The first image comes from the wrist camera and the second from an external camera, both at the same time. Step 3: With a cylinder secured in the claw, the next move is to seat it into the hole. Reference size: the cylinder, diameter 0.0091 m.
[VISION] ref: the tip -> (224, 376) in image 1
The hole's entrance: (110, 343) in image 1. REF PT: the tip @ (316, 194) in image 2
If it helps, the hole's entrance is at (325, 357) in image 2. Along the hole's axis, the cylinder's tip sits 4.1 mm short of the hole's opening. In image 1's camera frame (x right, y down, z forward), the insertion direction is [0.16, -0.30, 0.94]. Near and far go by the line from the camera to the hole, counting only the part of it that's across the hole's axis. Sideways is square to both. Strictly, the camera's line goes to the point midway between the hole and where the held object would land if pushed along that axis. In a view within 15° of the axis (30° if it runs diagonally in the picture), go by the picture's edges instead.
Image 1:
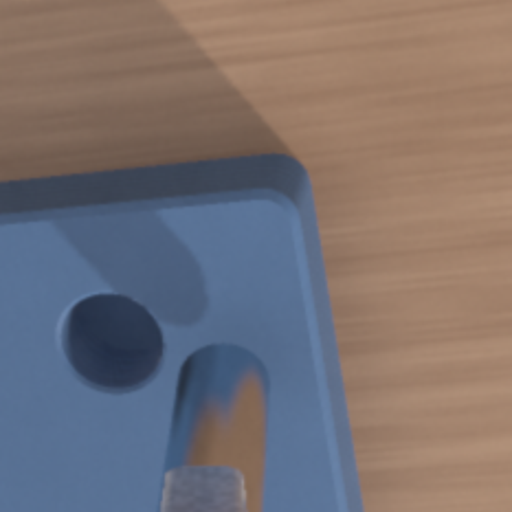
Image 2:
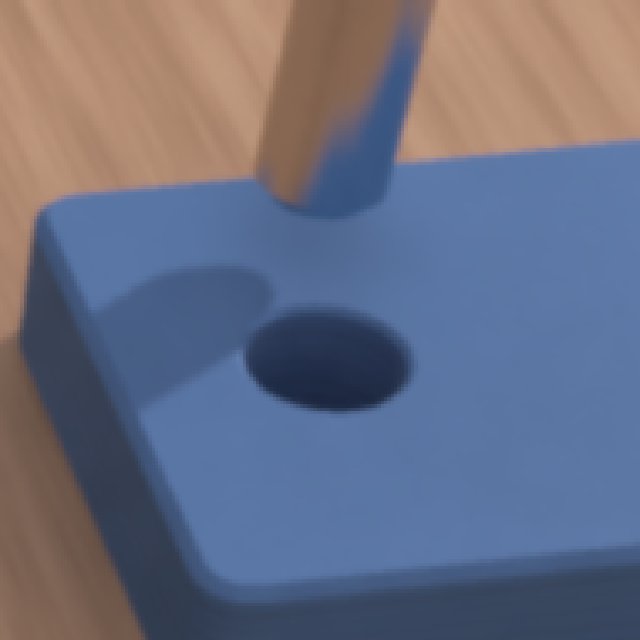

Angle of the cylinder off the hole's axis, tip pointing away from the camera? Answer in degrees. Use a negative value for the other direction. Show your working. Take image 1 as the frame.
Tip at (224, 376)
10 mm back along its center line: (218, 436)
If it were straight, that would be at (207, 428)
The difference has a component of 3.1 px farther from the camera
At about 9.4 px/mm, that's 3.1 / 9.4 = 0.3 mm
Its back end leans asin(0.3 / 10) = 2° that way, so its tip points closer to the camera
=> -2
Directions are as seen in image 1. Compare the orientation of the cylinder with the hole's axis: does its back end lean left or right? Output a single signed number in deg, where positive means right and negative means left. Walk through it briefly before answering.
Tip at (224, 376)
10 mm back along its center line: (218, 436)
If it were straight, that would be at (207, 428)
The difference has a component of 13.0 px right
At about 10.85 px/mm, that's 13.0 / 10.85 = 1.2 mm
Its back end leans asin(1.2 / 10) = 7° that way, so its tip points left
=> +7
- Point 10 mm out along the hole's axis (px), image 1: (87, 391)
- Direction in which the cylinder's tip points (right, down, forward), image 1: [0.06, -0.37, 0.93]
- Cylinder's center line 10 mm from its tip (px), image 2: (349, 60)
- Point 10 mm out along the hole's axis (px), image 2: (351, 232)
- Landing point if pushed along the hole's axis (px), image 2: (306, 245)
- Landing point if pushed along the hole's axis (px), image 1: (230, 356)
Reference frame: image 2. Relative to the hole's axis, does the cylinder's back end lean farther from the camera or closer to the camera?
Farther
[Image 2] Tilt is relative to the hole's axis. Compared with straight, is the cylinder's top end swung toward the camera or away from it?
The top end is swung away from the camera.
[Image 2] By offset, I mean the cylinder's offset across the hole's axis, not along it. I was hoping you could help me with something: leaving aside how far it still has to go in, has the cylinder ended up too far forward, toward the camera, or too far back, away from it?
back
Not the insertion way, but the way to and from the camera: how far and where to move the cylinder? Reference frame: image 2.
12.2 mm closer to the camera
